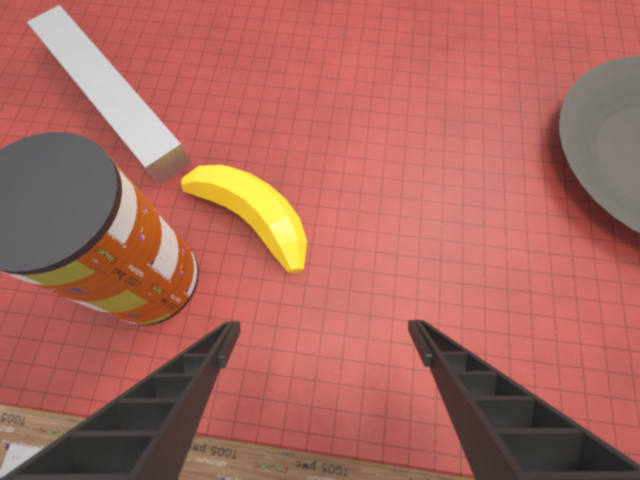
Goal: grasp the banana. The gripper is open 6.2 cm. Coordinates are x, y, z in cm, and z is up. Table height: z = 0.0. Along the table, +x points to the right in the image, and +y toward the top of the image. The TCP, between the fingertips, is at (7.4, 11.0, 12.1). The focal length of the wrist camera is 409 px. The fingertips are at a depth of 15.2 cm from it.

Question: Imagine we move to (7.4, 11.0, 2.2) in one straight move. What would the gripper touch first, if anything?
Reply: Nothing

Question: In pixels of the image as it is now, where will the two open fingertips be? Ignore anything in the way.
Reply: (272, 355) and (376, 354)

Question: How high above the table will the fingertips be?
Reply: 2.2 cm

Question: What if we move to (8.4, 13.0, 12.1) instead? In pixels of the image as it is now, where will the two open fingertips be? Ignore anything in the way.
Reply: (270, 276) and (429, 275)

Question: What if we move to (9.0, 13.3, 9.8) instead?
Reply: (289, 284) and (428, 283)

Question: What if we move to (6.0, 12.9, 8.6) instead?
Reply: (227, 300) and (359, 299)
